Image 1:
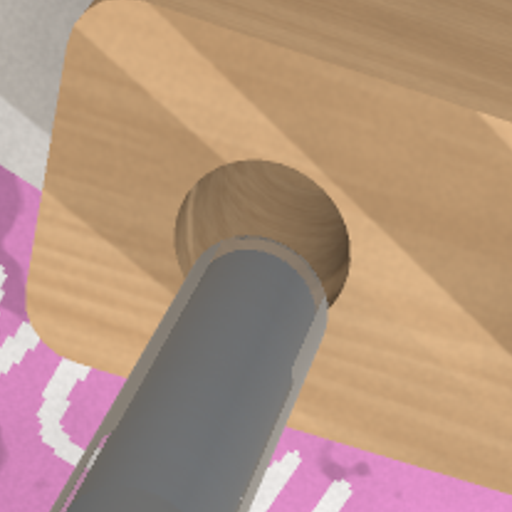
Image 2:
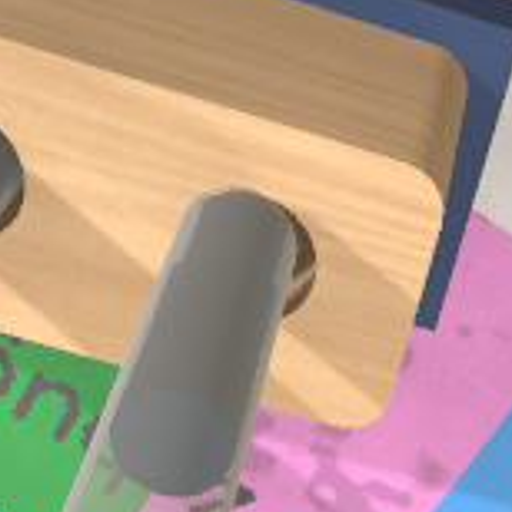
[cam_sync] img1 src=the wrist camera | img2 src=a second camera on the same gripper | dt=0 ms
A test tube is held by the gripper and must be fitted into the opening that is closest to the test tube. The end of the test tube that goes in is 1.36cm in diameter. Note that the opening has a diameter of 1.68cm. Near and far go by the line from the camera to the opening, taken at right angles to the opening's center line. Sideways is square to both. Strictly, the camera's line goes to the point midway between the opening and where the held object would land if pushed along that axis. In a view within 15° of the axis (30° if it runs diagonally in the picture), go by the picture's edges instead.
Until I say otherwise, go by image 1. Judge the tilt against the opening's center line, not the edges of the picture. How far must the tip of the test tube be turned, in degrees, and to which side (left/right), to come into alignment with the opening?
2 degrees, left
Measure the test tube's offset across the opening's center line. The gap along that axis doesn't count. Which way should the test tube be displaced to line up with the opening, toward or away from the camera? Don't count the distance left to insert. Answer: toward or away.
toward
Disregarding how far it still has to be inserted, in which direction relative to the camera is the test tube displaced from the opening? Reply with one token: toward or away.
away
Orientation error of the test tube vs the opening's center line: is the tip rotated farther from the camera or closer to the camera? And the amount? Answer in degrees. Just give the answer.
1° closer
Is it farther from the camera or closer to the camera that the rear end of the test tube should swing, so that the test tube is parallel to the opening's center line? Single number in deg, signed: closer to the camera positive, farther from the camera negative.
+1
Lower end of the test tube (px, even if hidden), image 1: (258, 301)
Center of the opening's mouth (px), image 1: (262, 247)
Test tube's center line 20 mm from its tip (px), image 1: (213, 392)
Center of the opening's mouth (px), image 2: (246, 259)
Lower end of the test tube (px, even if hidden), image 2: (238, 240)
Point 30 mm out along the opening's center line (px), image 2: (199, 374)
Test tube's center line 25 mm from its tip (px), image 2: (208, 333)
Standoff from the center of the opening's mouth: 3.6 mm
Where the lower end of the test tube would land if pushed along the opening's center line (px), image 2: (244, 228)
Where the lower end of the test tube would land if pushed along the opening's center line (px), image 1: (264, 287)
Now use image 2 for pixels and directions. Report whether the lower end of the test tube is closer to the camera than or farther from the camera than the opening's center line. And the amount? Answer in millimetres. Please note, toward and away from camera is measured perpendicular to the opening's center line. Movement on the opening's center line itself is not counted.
3.5 mm closer
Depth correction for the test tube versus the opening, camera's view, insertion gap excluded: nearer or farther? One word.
farther
